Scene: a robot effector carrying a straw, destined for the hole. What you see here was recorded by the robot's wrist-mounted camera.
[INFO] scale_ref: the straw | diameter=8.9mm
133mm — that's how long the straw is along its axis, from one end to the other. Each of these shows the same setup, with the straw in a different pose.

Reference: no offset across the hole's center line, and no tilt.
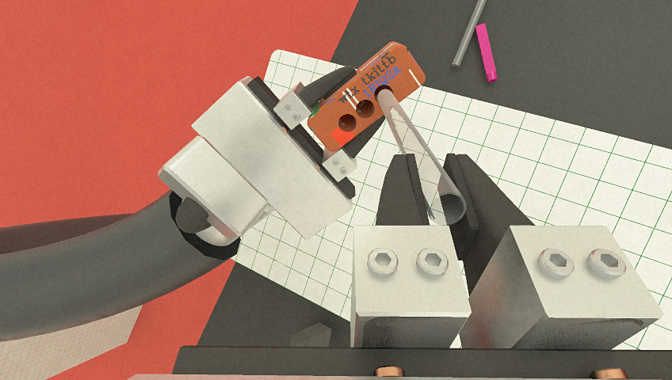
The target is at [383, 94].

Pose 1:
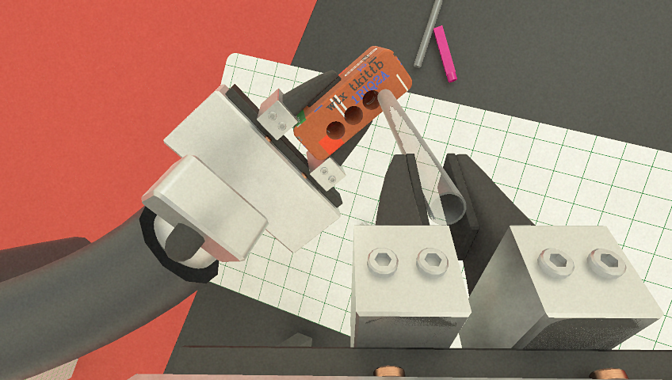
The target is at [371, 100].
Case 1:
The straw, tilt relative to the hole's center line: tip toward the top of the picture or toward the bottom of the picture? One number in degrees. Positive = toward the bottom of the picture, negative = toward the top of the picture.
0
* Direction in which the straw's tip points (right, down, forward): [0.02, -0.44, 0.90]

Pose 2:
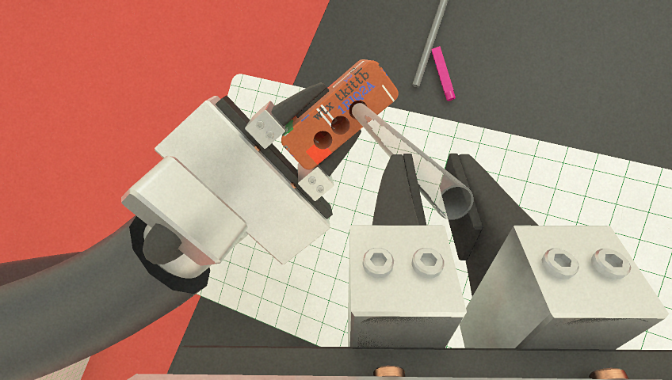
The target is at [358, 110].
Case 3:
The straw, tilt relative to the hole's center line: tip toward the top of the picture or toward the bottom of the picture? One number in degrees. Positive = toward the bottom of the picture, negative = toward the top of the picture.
0
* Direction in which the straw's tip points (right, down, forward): [-0.10, -0.37, 0.92]

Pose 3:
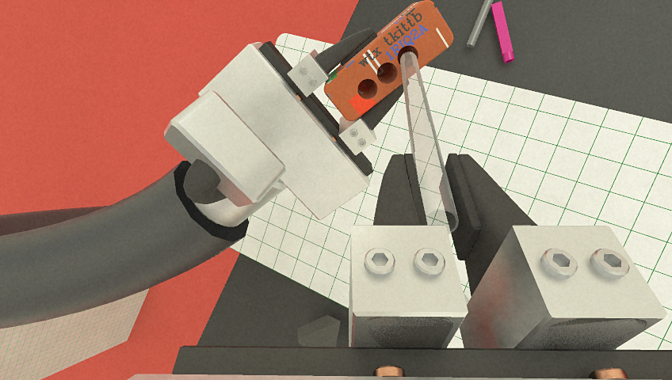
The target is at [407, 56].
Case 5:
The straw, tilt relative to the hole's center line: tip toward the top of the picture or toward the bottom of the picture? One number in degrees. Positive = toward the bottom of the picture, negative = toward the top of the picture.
-11
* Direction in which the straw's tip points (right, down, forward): [0.11, -0.59, 0.80]

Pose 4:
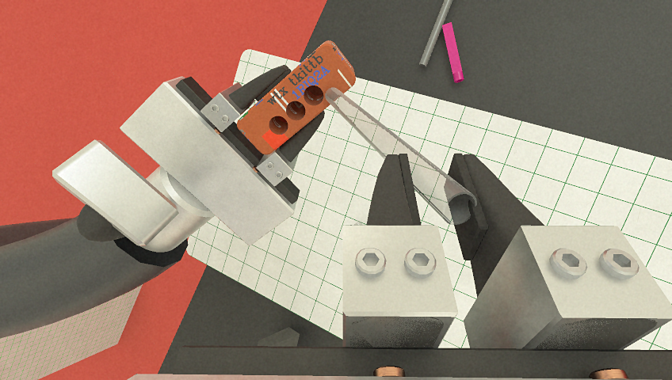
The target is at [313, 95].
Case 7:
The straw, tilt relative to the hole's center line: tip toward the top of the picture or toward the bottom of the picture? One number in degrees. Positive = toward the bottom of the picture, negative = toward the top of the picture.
-1
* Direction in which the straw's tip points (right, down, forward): [-0.23, -0.44, 0.87]

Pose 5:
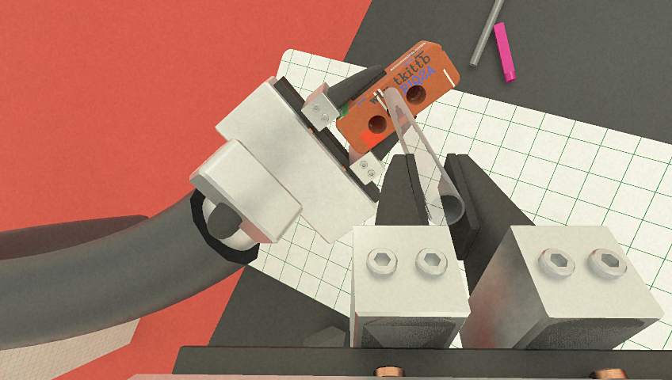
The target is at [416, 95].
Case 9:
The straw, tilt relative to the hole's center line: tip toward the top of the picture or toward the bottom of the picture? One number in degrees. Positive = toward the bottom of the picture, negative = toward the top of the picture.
-1
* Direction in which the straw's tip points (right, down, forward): [0.05, -0.45, 0.89]

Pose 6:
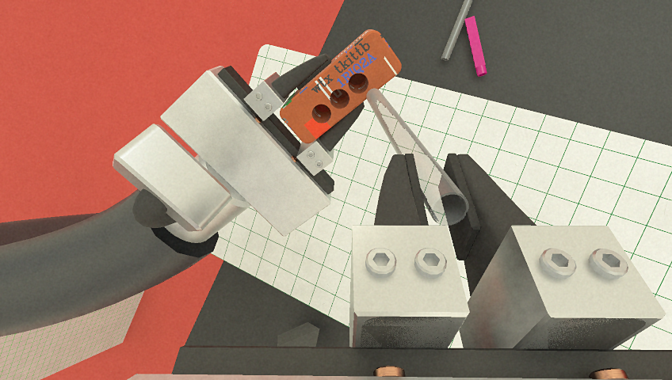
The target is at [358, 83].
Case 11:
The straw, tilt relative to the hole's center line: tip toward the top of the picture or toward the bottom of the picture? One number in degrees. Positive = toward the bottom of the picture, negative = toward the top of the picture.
0
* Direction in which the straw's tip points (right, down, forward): [-0.03, -0.44, 0.90]

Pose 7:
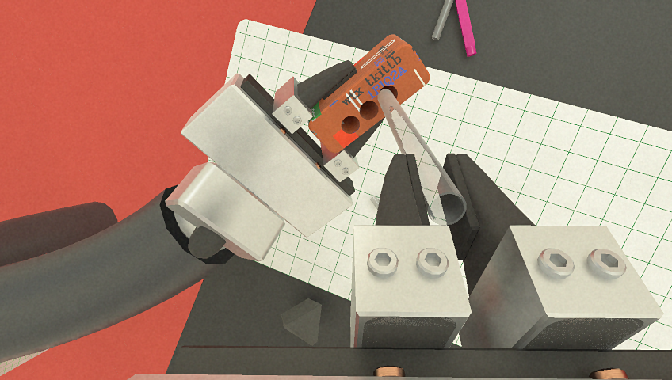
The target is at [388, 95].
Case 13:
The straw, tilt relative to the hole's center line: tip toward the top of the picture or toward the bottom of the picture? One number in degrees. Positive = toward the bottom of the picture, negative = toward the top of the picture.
7
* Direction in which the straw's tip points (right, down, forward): [0.02, -0.44, 0.90]
